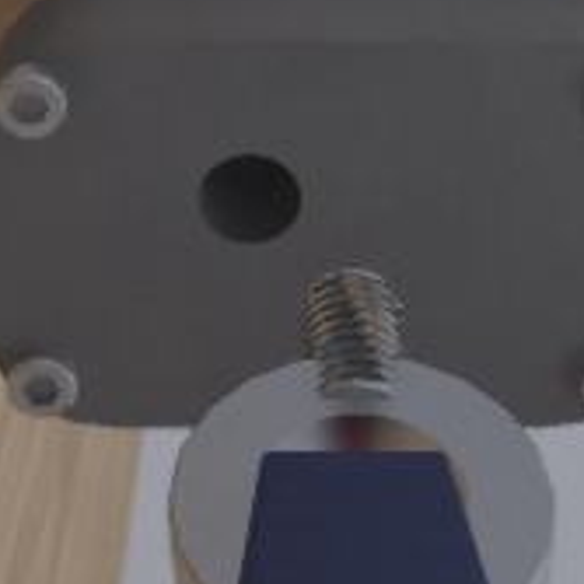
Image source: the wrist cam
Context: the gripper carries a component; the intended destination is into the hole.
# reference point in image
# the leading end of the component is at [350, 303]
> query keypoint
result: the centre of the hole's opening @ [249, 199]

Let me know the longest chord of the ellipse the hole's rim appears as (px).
103 px
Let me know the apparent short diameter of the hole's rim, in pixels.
89 px
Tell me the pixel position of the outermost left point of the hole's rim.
[198, 200]
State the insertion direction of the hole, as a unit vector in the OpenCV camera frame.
[0.00, -0.35, 0.94]
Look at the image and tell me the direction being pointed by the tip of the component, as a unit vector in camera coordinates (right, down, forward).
[0.00, -0.50, 0.86]
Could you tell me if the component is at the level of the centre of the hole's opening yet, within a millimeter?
No
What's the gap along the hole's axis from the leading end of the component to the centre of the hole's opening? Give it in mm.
21 mm
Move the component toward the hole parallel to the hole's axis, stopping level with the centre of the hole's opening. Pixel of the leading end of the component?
[341, 165]
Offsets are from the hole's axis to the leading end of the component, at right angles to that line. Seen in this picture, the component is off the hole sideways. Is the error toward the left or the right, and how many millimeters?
Toward the right, 8 mm
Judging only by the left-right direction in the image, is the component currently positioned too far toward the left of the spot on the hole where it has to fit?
No
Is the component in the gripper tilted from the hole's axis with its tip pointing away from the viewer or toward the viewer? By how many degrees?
Toward, 10 degrees
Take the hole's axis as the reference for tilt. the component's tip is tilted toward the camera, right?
yes
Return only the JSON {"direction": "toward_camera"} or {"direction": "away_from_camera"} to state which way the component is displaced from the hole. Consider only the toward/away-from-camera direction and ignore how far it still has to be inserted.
{"direction": "toward_camera"}
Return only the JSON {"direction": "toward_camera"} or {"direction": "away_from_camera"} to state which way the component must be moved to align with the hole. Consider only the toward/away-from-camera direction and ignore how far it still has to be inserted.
{"direction": "away_from_camera"}
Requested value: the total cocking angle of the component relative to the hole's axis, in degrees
10 degrees
